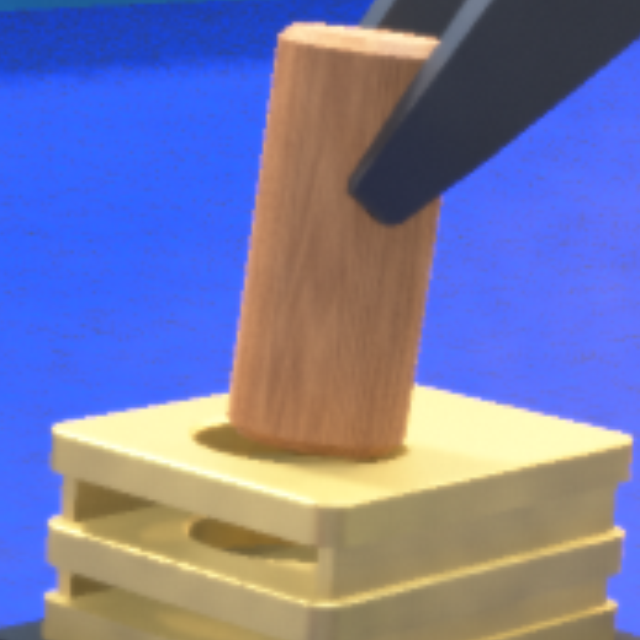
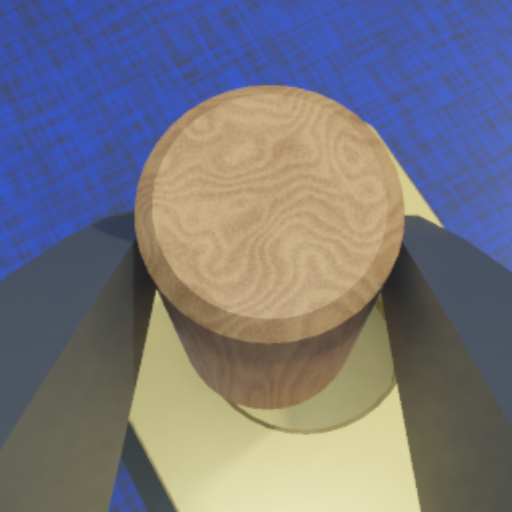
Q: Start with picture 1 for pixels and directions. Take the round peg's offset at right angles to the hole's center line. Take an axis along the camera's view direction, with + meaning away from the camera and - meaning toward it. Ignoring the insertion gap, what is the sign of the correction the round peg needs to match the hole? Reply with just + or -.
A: +

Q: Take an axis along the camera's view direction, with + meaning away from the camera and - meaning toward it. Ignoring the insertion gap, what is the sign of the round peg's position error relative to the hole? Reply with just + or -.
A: -

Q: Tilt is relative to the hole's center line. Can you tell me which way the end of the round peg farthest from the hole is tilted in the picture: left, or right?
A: Right

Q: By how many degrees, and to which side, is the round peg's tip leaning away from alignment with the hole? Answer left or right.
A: 4 degrees, left

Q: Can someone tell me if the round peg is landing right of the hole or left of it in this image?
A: It's landing right of it.

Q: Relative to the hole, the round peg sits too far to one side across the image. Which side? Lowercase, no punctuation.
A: right

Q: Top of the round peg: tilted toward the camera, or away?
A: Away

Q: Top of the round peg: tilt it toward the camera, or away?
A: Toward
